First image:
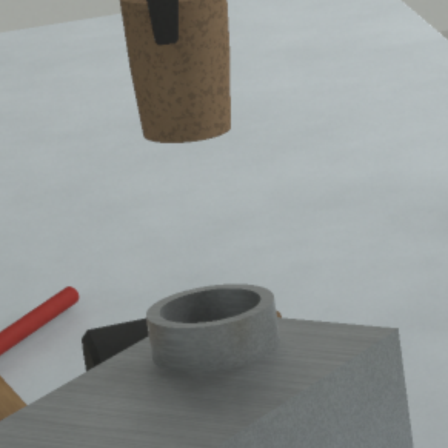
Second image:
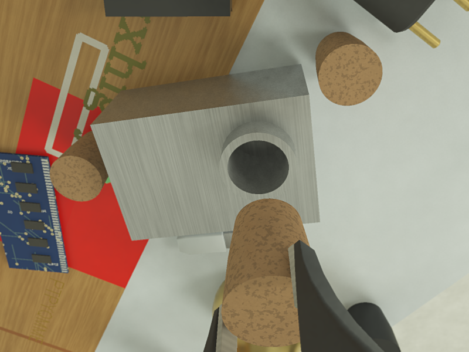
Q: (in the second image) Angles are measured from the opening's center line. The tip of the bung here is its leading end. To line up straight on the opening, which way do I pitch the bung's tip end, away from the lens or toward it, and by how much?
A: Away from the lens, 2°
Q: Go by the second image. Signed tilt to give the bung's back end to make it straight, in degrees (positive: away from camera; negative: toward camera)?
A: -2°
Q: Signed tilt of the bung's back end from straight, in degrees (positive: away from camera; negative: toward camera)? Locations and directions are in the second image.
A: +2°
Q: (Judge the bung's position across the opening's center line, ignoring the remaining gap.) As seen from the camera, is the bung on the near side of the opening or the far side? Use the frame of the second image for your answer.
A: near
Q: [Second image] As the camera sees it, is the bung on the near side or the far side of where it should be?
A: the near side
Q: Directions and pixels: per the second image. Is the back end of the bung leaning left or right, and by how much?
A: Right, 2°
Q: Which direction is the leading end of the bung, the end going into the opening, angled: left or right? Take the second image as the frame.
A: left
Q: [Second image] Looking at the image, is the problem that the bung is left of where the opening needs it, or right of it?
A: It's right of it.
